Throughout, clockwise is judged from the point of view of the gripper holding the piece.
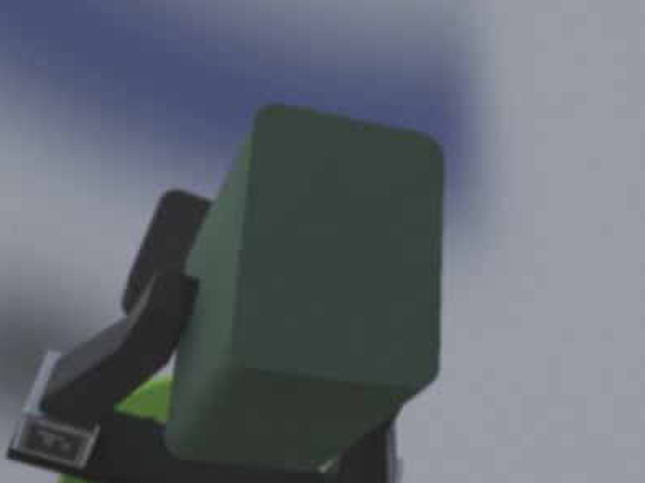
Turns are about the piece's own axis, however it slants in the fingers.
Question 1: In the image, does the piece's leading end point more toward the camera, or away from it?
toward
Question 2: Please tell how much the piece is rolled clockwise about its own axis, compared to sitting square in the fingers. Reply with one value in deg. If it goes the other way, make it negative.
11
